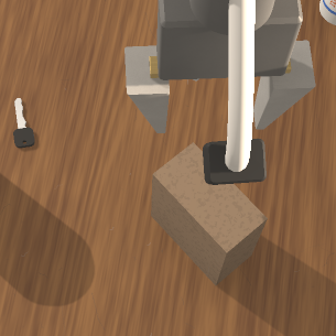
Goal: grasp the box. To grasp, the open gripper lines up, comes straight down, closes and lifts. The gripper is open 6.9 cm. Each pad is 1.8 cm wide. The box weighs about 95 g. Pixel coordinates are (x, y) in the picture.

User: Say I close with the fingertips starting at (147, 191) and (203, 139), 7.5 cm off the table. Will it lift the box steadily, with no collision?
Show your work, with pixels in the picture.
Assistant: Way in: clear.
The fingers overlap it by 1.9 cm from their tips.
Width at the pads: 4.5 cm
Once gripped, the pads press on it head-on.
Weight: about 95 g
Center of mass: (204, 217), 4.3 cm horizontally from the middle of where it's gripped
The pads can hold that.
Answer: Yes.
